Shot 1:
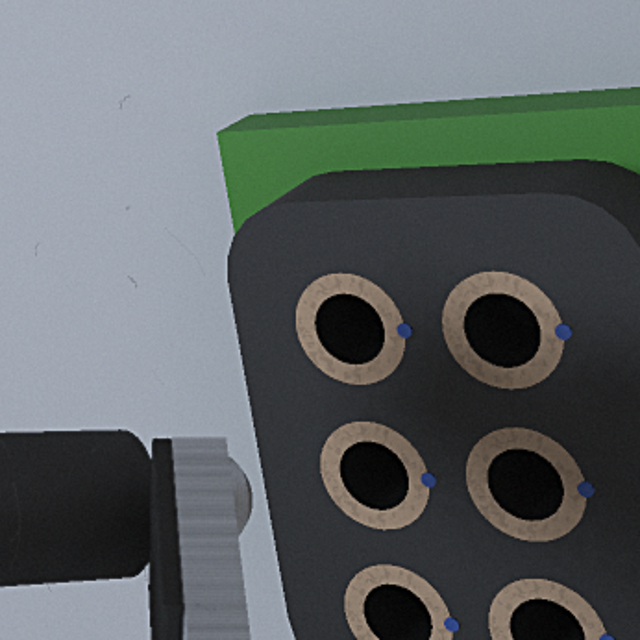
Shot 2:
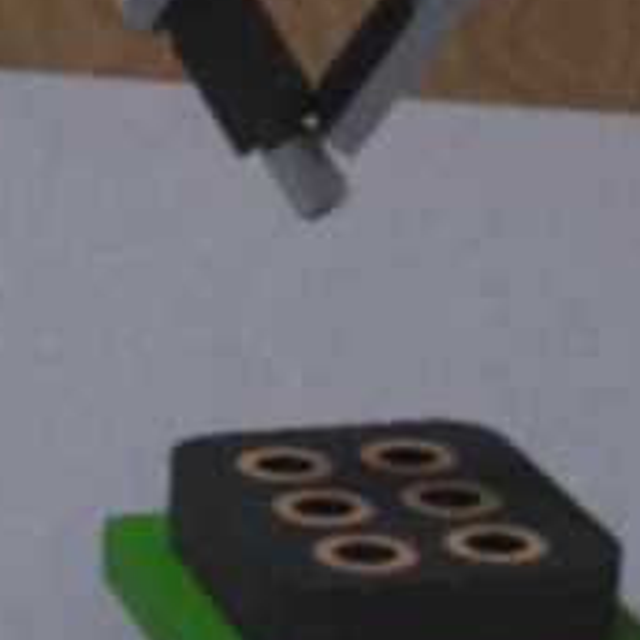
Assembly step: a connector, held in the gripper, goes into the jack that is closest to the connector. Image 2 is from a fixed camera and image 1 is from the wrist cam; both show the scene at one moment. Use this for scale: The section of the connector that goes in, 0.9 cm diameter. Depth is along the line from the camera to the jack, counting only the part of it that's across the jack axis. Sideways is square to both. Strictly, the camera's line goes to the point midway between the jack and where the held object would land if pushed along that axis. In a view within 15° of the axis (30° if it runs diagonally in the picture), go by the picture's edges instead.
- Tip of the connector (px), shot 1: x=236, y=497
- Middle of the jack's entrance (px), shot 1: x=349, y=329
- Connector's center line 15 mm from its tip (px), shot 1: x=115, y=503
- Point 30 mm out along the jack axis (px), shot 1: x=245, y=419
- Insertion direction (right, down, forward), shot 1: [0.53, -0.25, 0.81]
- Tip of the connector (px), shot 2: x=328, y=211
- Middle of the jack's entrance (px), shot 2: x=285, y=464
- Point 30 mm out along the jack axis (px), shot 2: x=291, y=280
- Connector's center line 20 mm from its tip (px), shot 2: x=260, y=98
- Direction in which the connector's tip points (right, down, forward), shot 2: [0.52, 0.84, 0.13]
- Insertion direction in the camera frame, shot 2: [-0.02, 0.94, 0.35]
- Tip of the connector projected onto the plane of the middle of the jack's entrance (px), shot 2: x=318, y=471
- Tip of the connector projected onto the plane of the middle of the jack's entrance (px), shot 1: x=384, y=358
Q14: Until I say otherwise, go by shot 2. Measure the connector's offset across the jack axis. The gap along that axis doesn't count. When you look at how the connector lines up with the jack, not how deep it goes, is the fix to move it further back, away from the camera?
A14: Yes
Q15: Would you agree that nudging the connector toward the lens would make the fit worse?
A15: Yes
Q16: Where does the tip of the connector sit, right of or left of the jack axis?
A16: Right
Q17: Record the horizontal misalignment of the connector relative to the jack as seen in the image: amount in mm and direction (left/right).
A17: 5.2 mm right
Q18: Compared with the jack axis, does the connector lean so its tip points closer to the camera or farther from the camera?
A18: Closer
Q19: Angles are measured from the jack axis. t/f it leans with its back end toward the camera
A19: false
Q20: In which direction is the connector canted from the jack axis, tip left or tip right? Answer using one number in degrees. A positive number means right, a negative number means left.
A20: 33
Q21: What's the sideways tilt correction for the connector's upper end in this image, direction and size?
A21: Right, 33°
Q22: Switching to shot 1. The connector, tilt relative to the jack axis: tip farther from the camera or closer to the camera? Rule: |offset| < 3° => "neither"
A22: Closer
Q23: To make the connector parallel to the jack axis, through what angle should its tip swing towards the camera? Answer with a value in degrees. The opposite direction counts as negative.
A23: -13
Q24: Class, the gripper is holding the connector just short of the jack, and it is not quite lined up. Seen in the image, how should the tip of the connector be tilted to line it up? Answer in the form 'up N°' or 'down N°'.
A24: up 32°
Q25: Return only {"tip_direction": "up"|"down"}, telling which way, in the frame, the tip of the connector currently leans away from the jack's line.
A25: {"tip_direction": "down"}
